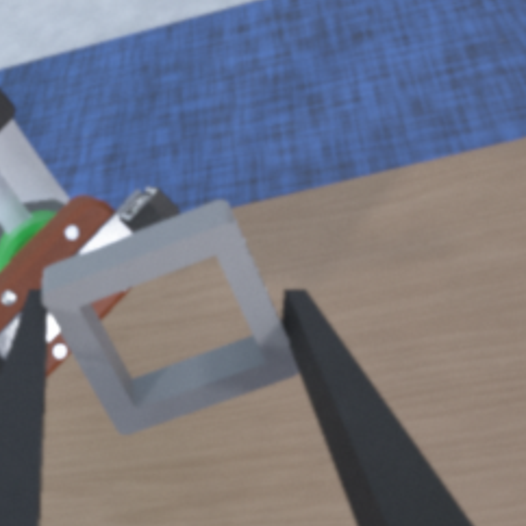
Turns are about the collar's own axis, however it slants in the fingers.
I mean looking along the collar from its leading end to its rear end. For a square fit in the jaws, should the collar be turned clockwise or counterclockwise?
Counterclockwise
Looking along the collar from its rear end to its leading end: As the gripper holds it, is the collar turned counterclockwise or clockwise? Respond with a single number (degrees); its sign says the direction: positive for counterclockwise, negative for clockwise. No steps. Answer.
24.7
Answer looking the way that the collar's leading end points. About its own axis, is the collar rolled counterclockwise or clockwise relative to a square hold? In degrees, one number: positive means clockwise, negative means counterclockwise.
-24.7
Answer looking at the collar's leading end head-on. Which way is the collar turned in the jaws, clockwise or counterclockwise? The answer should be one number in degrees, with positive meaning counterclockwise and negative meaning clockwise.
-24.7
